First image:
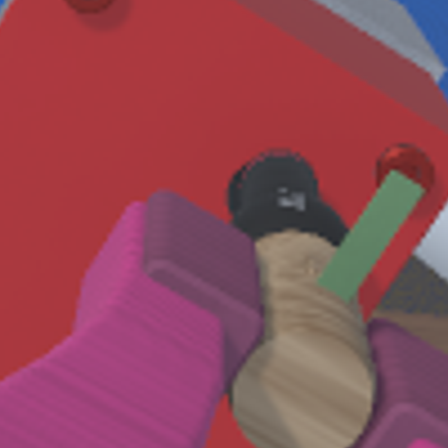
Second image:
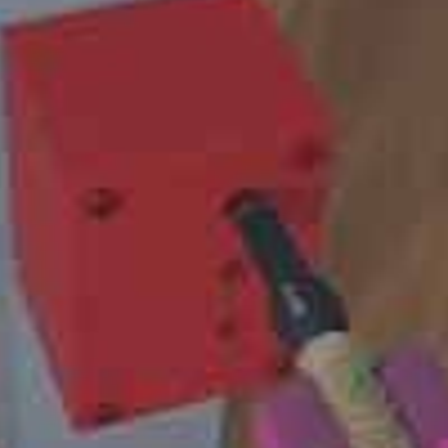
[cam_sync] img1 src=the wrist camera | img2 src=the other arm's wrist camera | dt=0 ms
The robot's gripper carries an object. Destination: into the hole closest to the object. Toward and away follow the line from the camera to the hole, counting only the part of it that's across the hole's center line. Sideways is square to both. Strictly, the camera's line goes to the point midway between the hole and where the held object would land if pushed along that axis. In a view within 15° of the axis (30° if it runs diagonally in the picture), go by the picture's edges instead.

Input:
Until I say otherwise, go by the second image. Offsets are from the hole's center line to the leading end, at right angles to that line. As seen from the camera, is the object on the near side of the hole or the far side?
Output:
near
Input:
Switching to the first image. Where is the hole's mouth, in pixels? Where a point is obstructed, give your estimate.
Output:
[266, 197]
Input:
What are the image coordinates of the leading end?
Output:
[278, 185]
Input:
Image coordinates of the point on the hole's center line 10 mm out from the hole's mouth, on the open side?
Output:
[269, 225]
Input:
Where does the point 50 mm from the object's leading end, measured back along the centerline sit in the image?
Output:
[299, 373]
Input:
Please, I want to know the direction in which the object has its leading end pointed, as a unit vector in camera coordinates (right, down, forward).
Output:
[0.00, -0.37, 0.93]
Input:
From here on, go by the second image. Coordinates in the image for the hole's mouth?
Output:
[244, 205]
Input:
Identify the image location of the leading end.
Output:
[251, 209]
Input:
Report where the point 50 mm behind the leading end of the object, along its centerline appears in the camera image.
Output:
[371, 436]
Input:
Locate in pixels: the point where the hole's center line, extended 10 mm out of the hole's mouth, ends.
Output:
[266, 245]
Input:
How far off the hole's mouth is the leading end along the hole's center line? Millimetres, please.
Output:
3.3 mm
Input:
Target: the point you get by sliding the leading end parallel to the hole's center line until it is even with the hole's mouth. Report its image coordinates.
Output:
[244, 195]
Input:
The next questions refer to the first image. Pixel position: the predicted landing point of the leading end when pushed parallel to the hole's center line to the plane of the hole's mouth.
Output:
[277, 176]
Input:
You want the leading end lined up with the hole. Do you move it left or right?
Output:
Left
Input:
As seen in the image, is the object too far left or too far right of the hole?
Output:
Too far right
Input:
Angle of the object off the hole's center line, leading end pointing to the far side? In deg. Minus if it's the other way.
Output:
+0.3
